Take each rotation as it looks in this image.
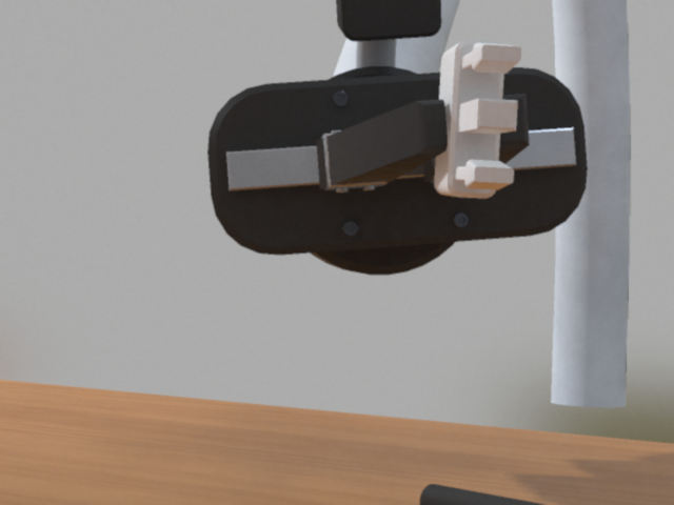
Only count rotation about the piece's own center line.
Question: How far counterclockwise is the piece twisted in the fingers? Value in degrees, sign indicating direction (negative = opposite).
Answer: -7

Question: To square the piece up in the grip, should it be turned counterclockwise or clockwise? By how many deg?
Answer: 7° counterclockwise
